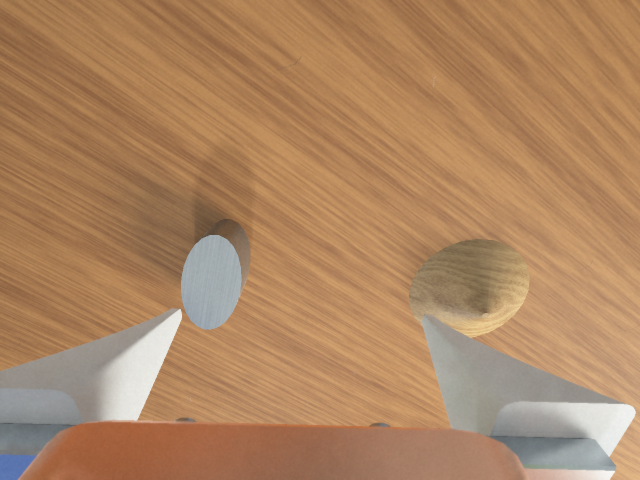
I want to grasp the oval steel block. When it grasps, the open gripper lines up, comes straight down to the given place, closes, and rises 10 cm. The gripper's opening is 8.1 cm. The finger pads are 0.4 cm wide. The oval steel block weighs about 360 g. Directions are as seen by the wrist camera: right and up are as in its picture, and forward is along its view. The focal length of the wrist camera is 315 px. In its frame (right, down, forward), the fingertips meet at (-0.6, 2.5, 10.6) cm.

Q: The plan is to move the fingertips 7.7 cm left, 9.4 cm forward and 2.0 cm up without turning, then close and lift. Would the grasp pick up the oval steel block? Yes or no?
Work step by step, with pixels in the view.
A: Open fingertips: (125, 247) and (252, 249)
Their height above the table: 0.5 cm
Way in: clear.
The fingers overlap it by 2.0 cm from their tips.
Width at the pads: 3.2 cm
Once gripped, the pads press on it about 10° from head-on.
Weight: about 360 g
Center of mass: (217, 274), 1.5 cm horizontally from the middle of where it's gripped
The pads can hold that.
Answer: Yes
